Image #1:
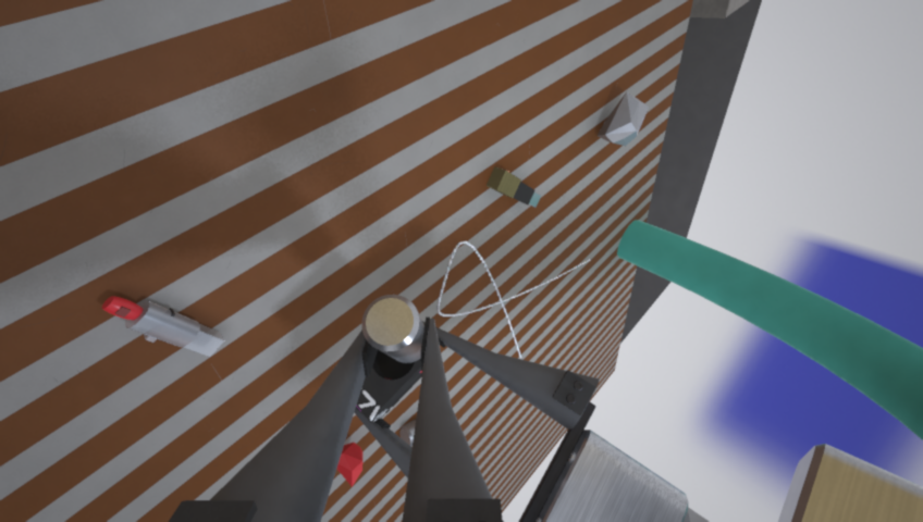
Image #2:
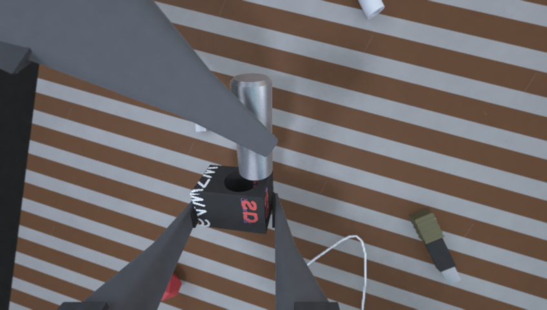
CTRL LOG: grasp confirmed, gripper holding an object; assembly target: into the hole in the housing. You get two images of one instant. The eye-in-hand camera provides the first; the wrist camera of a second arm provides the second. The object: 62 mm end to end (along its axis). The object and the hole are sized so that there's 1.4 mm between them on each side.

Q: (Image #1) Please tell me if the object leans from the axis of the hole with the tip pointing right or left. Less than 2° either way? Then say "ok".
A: ok
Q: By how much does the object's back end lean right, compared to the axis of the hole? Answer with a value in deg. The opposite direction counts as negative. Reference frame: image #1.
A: +1
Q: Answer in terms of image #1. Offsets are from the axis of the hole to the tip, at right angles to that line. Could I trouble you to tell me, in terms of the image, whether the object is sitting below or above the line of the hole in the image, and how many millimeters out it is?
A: Above, 7.0 mm
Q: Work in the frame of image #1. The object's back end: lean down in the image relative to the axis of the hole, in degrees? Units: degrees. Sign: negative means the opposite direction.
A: -1
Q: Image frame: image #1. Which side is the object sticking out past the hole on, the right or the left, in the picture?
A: right
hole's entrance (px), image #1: (393, 356)
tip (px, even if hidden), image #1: (408, 341)
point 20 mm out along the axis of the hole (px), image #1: (386, 353)
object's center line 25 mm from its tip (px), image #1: (402, 335)
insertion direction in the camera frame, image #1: [0.00, 0.31, 0.95]
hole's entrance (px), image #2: (241, 180)
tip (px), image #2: (255, 172)
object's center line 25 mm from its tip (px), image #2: (254, 139)
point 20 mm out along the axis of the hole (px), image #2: (238, 156)
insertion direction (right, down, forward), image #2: [0.03, 0.84, 0.54]
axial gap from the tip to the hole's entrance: 9.9 mm
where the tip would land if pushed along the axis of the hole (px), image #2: (256, 183)
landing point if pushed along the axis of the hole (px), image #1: (410, 343)
